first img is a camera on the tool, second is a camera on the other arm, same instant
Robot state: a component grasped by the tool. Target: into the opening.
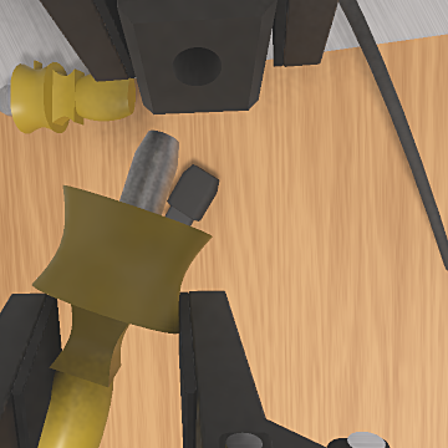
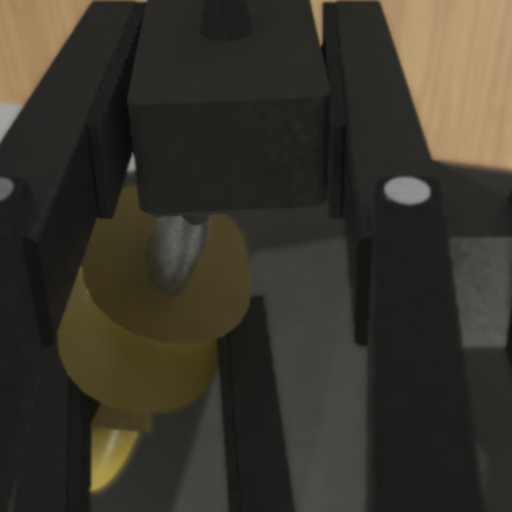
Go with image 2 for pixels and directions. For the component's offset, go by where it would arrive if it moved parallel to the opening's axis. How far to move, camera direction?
2.4 mm toward the camera.
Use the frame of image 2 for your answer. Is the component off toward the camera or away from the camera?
away from the camera
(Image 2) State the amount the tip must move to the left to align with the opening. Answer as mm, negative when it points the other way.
-6.5
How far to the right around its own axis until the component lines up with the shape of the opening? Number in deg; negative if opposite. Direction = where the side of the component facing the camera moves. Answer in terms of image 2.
-4
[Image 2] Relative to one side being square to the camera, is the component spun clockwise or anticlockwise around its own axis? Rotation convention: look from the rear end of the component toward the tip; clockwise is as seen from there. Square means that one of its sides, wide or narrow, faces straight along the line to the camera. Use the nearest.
clockwise
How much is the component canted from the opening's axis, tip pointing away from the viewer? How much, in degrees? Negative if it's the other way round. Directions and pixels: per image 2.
-8
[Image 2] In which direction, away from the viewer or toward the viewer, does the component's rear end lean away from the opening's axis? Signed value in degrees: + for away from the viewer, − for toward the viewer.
8
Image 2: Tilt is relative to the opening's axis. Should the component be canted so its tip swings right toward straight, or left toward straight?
Left
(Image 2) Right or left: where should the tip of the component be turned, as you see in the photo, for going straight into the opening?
left
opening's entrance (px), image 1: (196, 67)
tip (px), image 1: (163, 138)
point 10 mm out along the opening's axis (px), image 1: (197, 120)
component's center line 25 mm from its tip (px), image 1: (122, 262)
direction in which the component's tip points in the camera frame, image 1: [0.32, -0.94, -0.11]
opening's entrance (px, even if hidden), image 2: (231, 140)
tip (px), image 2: (193, 197)
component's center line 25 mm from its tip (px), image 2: (153, 294)
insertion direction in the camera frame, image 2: [0.00, -0.89, -0.46]
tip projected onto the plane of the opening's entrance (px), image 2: (189, 134)
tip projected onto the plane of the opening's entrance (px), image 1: (162, 74)
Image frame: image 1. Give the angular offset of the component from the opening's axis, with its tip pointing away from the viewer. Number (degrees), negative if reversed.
-8
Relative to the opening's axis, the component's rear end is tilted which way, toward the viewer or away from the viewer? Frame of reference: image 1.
away
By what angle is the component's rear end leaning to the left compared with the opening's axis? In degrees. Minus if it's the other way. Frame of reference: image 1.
20
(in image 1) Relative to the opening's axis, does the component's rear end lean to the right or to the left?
left
